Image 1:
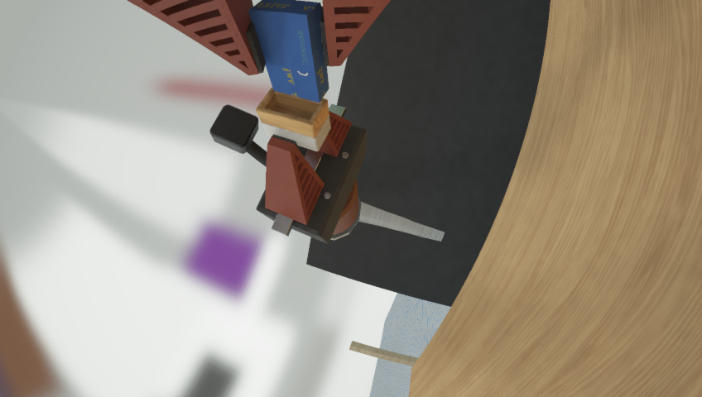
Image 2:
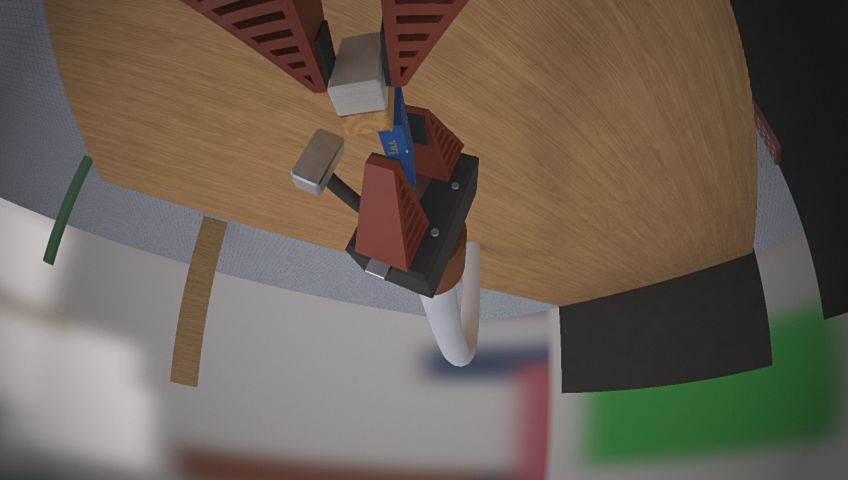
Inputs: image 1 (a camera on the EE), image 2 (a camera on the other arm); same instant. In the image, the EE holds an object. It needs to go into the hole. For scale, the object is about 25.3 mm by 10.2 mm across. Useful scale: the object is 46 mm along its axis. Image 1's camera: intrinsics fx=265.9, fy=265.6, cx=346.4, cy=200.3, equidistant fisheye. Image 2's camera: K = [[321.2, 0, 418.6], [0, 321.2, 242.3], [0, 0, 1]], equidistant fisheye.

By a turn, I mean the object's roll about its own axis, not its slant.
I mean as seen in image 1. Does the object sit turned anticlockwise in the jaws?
No

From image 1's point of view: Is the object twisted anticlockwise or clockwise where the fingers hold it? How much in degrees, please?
26° clockwise

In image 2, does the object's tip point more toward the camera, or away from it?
Toward

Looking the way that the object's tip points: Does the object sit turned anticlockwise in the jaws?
No
